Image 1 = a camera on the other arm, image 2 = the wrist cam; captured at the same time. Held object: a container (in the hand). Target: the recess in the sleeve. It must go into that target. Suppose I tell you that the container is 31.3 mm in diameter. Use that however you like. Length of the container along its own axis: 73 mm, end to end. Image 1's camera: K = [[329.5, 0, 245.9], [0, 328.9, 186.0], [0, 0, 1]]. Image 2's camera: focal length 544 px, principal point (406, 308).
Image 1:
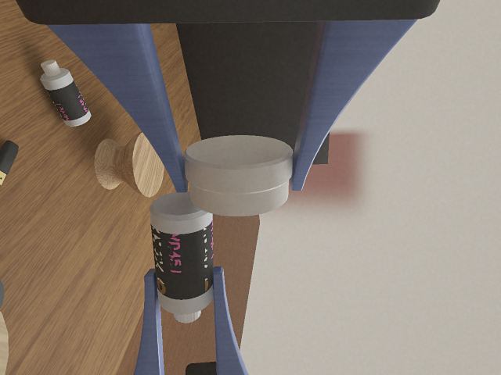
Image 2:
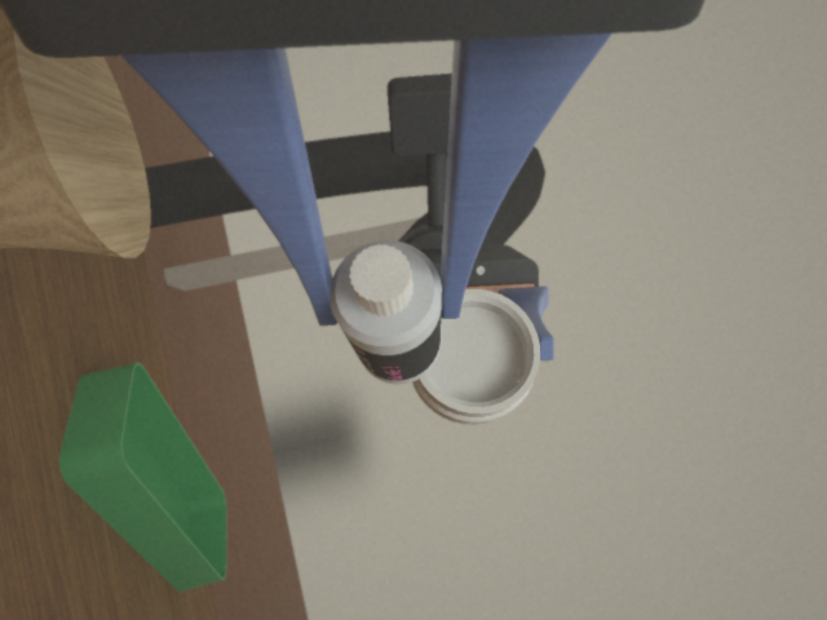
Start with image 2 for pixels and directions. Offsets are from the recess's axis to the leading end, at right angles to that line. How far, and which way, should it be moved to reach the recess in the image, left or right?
29.5 mm right
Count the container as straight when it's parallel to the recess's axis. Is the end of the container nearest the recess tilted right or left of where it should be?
right
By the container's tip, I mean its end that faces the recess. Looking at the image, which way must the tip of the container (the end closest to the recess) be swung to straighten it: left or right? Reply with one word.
left
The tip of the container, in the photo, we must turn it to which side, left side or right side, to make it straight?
left
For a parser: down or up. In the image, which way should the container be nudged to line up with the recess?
down
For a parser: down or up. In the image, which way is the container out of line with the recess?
up
